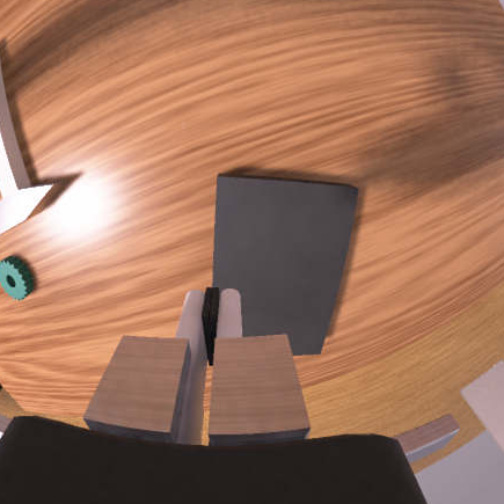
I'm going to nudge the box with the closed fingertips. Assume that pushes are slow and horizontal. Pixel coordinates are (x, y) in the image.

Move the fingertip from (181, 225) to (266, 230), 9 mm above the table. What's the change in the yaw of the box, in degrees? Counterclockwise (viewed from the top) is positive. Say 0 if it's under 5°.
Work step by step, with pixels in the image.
In the image, it goes mostly right.
The center of mass is at (277, 277).
The push's line passes above the center of mass.
Pushing right, above the center of mass, turns it clockwise.
Answer: -21
